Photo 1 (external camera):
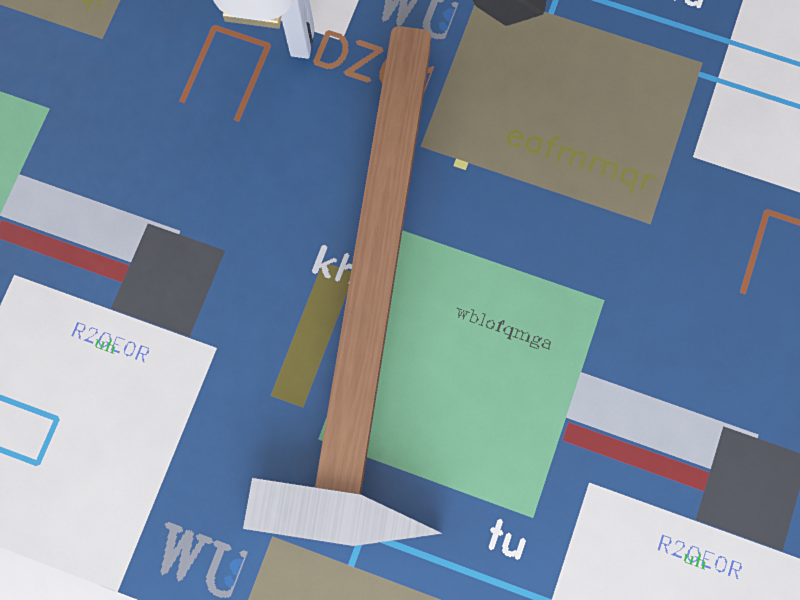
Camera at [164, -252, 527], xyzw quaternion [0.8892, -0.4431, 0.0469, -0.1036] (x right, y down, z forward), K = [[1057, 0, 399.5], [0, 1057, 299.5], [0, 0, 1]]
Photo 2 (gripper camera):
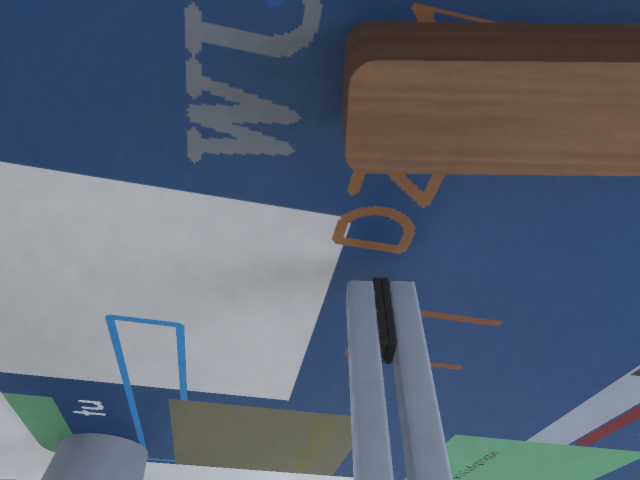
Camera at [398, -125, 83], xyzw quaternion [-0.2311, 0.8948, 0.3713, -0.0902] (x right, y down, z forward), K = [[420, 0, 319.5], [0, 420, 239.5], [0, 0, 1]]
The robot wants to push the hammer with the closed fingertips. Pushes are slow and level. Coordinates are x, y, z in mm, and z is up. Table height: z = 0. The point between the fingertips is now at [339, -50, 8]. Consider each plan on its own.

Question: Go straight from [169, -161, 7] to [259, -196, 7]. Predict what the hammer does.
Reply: It slides, and turns clockwise by about 30° (seen from above).

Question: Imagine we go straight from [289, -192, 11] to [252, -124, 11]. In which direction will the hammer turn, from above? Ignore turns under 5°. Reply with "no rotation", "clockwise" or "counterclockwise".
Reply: counterclockwise

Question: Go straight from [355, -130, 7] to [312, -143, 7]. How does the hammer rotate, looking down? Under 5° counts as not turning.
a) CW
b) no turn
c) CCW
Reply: b

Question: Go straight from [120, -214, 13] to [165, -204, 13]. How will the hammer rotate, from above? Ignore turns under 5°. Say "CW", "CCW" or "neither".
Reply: neither

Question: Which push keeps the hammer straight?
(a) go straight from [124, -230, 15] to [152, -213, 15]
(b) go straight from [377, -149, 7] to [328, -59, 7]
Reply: (a)
